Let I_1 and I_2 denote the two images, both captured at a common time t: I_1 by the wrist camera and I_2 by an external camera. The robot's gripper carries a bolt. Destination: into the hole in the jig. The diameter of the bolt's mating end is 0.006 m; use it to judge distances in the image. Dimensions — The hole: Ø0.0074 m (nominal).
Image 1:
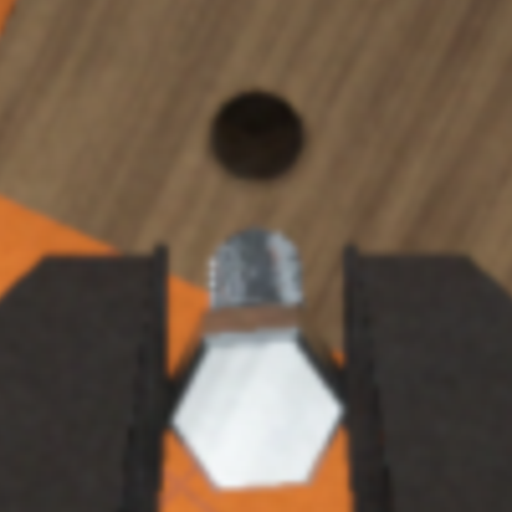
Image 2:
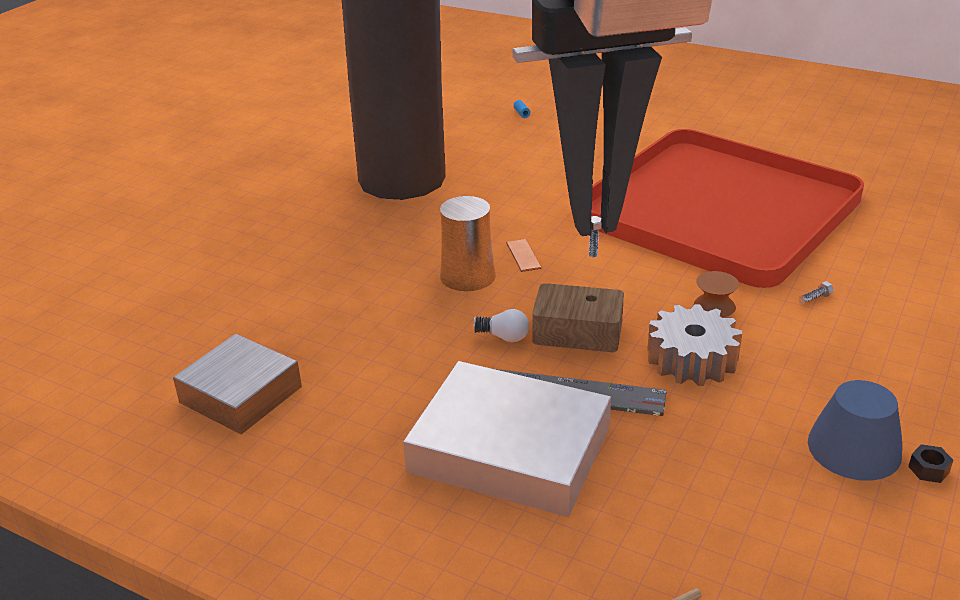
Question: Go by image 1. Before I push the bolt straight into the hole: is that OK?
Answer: Yes. It's lined up and straight, so slide it straight in.
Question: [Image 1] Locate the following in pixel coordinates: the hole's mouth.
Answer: [257, 138]
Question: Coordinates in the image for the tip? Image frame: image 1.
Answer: [256, 269]
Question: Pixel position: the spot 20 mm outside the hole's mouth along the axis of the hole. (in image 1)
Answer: [257, 209]
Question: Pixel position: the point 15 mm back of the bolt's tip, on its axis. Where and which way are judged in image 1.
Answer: [256, 343]
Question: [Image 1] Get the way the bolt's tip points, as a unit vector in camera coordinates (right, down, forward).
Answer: [0.00, -0.18, 0.98]
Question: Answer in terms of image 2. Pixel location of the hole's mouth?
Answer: [591, 297]
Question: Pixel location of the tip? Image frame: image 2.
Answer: [593, 255]
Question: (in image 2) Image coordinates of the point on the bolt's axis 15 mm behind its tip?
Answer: [593, 235]
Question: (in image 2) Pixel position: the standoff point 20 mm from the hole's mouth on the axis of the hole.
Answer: [592, 273]
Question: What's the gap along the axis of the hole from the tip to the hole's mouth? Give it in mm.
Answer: 34 mm
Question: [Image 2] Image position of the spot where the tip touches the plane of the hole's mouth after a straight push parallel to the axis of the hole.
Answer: [591, 297]
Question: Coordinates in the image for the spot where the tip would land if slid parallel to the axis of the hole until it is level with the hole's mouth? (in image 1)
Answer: [256, 138]
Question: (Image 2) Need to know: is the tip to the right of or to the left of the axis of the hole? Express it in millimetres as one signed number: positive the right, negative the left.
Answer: 0
